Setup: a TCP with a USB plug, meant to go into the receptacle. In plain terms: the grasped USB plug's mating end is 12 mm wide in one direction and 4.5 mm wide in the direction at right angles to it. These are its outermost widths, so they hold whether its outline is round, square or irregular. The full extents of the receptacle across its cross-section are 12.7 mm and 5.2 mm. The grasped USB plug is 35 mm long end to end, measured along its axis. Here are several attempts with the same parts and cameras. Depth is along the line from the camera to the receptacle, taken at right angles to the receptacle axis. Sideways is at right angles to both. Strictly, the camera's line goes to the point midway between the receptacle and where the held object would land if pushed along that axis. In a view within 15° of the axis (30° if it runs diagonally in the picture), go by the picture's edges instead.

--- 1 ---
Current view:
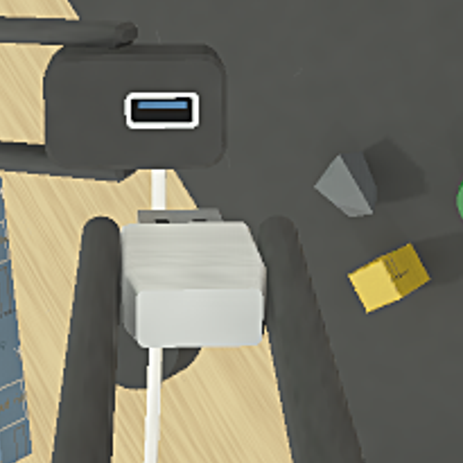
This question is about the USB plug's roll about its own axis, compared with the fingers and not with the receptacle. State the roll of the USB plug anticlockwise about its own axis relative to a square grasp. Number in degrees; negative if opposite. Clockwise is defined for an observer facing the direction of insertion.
0
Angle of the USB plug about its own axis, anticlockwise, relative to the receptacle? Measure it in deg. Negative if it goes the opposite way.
0
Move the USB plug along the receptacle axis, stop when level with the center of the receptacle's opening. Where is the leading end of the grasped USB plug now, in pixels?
(166, 125)
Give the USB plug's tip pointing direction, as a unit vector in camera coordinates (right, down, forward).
[0.00, -0.15, 0.99]
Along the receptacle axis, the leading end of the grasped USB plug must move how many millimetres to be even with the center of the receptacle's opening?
Can't tell exactly from nearly end-on: probably 57 to 82 mm. A side view would help.

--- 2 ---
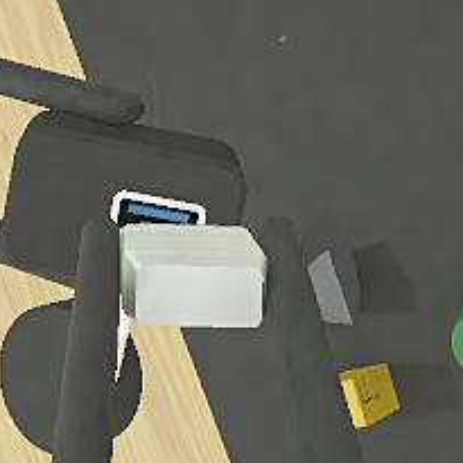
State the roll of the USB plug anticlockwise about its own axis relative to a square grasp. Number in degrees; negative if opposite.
-2
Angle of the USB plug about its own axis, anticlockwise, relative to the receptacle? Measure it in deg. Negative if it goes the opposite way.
9
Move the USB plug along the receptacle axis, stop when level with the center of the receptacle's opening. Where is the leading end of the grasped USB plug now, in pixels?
(176, 210)
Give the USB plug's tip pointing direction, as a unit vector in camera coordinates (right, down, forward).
[0.00, -0.02, 1.00]
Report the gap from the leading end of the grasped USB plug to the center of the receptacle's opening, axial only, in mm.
15.0

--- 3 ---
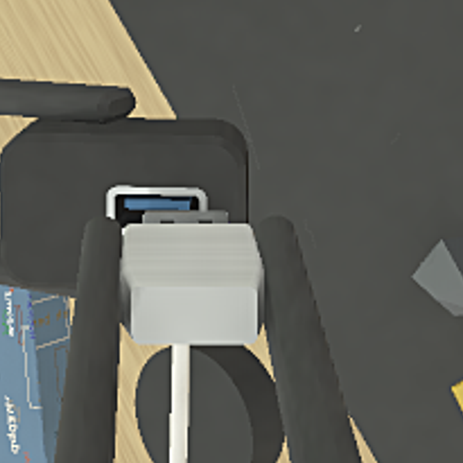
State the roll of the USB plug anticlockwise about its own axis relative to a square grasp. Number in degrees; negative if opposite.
0
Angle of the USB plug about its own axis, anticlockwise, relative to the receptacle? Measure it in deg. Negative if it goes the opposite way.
0
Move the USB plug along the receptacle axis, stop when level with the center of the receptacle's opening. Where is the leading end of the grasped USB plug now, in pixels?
(186, 220)
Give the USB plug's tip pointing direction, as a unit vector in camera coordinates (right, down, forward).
[0.04, -0.14, 0.99]
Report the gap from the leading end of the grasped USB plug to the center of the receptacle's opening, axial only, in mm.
3.2

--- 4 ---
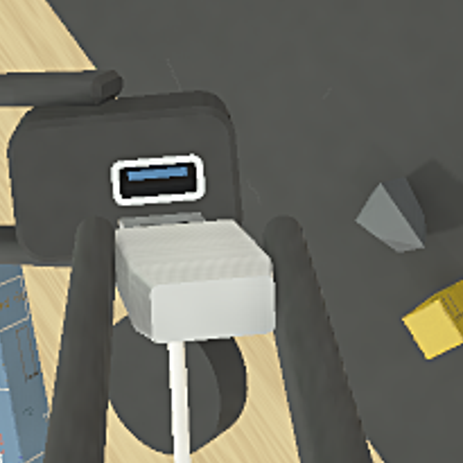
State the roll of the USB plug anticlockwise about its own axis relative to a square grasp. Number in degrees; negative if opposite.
2
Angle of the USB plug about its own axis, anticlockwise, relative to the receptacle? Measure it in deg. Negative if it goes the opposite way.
-3
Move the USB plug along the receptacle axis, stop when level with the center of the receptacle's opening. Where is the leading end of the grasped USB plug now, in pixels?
(159, 194)
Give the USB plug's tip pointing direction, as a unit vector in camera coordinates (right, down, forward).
[-0.12, -0.10, 0.99]
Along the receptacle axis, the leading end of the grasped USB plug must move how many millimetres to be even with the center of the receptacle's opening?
Can't tell exactly from nearly end-on: probably 12 to 31 mm. A side view would help.

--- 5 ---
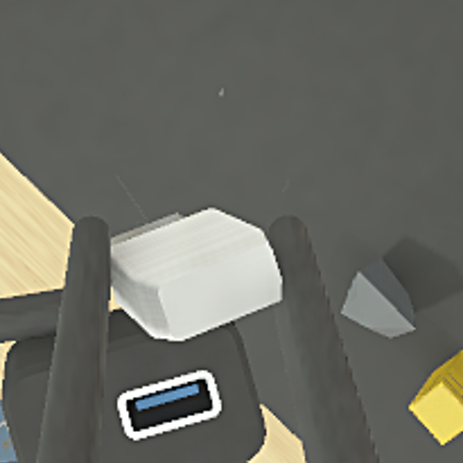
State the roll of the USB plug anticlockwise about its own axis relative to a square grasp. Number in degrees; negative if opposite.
18
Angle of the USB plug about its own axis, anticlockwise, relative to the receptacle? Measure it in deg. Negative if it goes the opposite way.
2
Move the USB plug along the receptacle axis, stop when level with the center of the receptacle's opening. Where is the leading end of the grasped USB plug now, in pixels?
(142, 235)
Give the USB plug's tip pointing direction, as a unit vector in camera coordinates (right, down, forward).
[-0.22, 0.00, 0.98]
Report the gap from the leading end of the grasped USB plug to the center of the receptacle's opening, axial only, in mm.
3.3

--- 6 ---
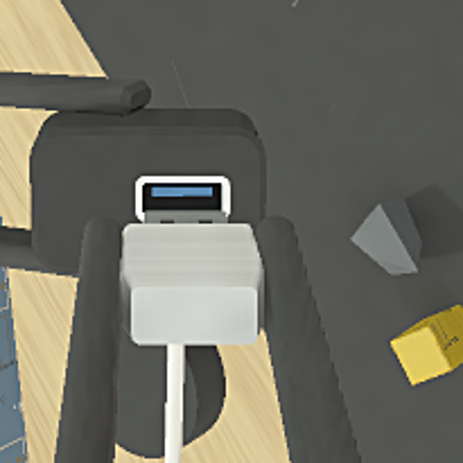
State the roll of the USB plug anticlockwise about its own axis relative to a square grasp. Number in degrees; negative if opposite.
0
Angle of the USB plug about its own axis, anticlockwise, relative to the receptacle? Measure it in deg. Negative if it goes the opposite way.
0
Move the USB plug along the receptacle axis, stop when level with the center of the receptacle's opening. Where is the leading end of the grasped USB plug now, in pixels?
(182, 198)
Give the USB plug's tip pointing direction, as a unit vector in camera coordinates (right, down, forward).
[0.04, -0.14, 0.99]
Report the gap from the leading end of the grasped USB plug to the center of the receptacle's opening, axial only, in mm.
14.8

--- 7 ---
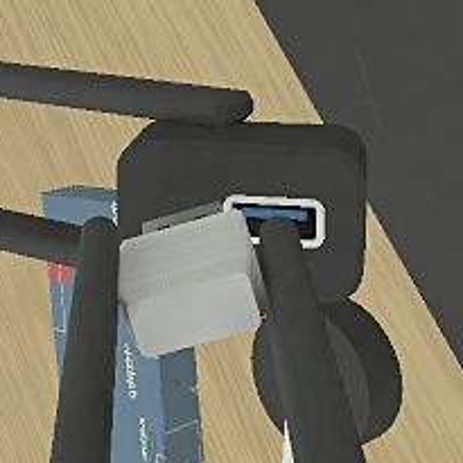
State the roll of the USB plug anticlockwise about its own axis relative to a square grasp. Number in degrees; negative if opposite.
16
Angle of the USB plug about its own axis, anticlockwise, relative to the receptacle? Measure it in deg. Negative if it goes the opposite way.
16
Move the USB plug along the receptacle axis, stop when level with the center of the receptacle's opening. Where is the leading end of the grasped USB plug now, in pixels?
(193, 210)
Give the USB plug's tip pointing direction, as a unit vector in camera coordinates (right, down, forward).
[0.04, -0.14, 0.99]
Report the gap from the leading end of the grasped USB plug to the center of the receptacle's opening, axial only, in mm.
7.3

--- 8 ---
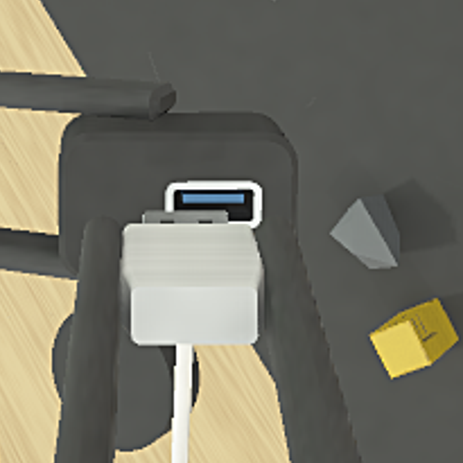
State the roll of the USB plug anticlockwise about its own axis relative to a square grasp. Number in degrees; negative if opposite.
0
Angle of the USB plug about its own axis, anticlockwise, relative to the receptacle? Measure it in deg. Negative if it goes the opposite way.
1
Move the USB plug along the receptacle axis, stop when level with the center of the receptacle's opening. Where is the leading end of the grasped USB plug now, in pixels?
(179, 202)
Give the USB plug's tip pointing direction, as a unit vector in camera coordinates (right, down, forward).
[0.04, -0.14, 0.99]
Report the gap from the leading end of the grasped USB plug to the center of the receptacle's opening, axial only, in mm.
12.0
